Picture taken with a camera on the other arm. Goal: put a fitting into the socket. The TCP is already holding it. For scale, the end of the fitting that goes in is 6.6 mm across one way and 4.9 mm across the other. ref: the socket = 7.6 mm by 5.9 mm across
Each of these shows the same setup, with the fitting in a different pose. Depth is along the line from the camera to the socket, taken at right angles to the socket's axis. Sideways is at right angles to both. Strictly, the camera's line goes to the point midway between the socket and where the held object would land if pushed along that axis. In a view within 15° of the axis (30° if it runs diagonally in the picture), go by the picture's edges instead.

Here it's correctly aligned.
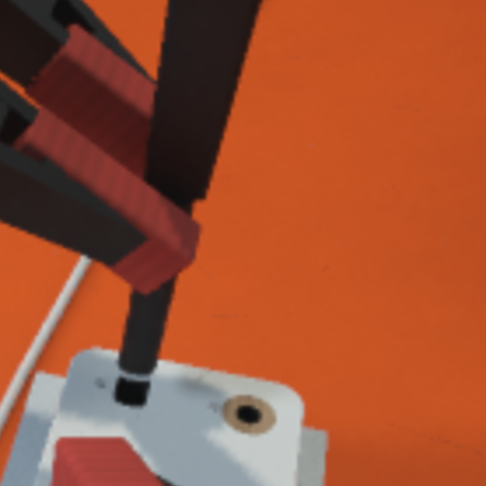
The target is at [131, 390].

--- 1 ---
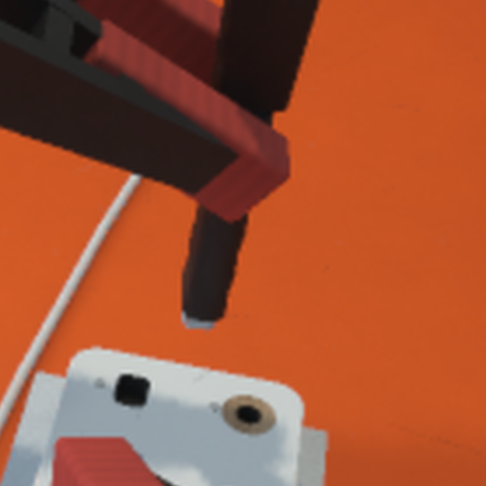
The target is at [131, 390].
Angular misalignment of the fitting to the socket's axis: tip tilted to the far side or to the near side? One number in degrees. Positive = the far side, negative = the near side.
0.0
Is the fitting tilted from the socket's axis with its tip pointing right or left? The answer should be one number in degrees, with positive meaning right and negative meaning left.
1.6

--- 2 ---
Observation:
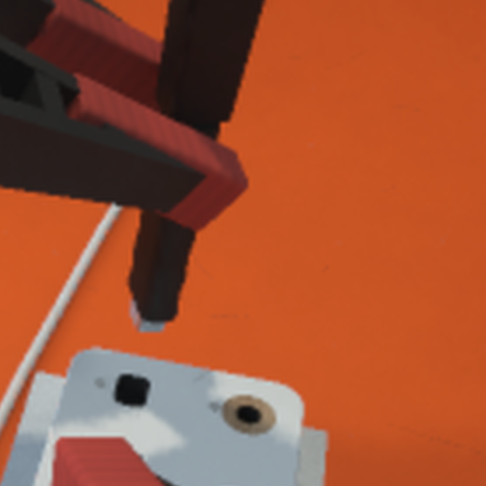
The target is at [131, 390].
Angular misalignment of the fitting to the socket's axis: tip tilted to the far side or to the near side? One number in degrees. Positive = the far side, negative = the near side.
-4.7
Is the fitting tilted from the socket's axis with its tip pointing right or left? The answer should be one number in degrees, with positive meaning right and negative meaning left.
0.0

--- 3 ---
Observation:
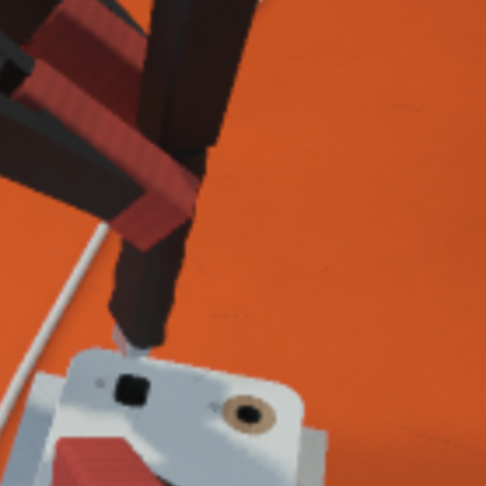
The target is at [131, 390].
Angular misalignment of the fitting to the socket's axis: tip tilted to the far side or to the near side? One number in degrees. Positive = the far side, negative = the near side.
-5.2
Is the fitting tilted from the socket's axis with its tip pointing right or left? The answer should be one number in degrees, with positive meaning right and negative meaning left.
-0.3

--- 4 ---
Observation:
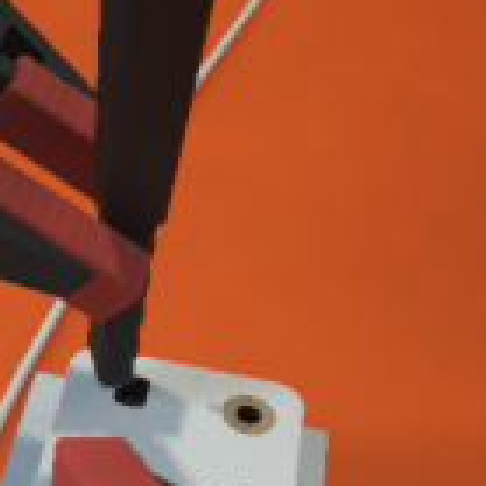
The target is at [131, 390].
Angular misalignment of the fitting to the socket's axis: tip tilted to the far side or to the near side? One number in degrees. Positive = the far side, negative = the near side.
5.1
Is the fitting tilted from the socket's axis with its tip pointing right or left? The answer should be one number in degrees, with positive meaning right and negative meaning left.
1.8
